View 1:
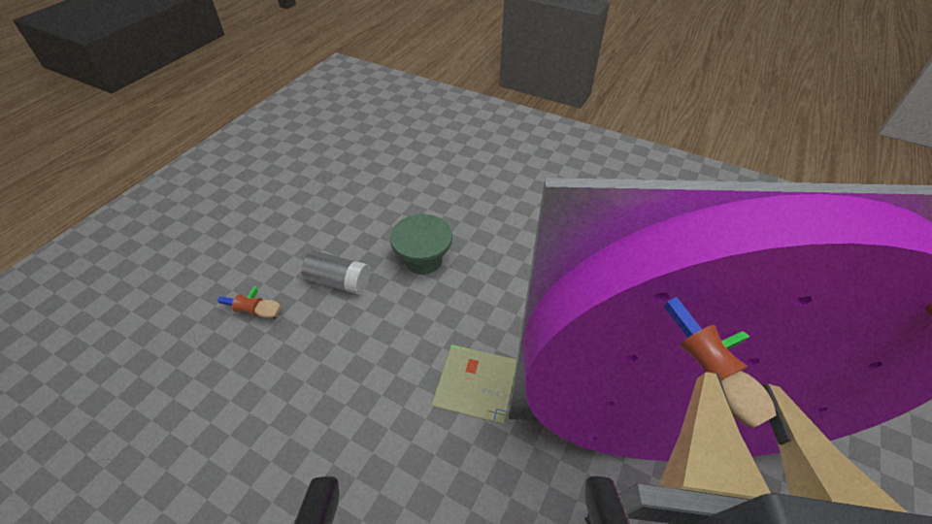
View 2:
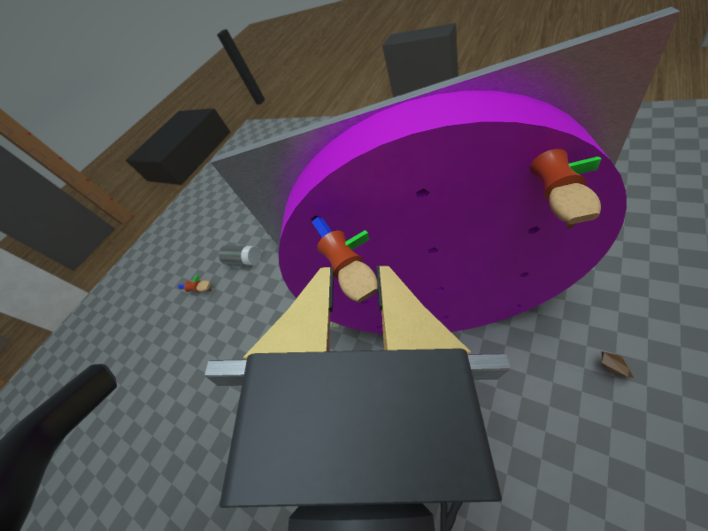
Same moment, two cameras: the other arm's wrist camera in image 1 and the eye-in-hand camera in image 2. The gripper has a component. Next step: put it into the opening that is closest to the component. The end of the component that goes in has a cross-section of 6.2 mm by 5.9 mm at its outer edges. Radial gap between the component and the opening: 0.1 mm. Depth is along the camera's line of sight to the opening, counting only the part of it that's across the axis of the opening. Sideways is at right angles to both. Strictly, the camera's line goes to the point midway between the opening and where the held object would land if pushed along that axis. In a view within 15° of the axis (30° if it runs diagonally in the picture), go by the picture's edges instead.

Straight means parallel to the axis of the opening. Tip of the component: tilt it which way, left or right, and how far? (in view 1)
20° to the right

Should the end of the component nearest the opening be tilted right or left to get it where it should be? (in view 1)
right

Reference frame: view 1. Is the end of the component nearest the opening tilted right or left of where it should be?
left

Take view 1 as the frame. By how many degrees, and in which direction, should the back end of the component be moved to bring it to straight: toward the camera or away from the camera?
20°, toward the camera

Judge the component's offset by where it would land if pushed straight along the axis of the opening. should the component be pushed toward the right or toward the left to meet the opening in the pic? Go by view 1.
toward the left

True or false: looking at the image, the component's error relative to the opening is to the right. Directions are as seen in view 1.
True

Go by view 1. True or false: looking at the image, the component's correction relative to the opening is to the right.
False

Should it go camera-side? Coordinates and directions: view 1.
No.
